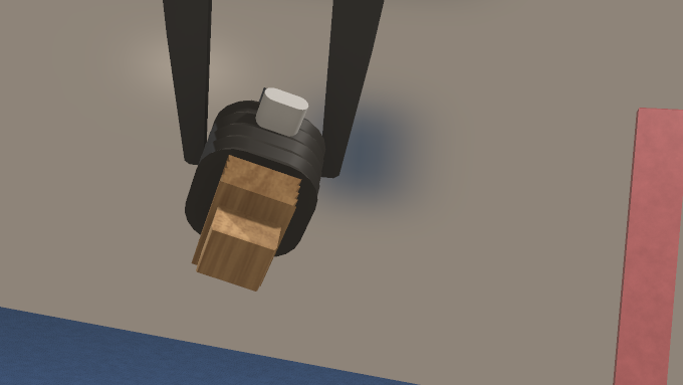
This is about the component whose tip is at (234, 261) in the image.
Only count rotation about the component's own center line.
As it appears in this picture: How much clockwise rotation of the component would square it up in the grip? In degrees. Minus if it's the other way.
-17
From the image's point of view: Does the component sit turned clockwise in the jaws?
Yes
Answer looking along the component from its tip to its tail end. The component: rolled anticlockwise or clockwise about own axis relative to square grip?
Clockwise
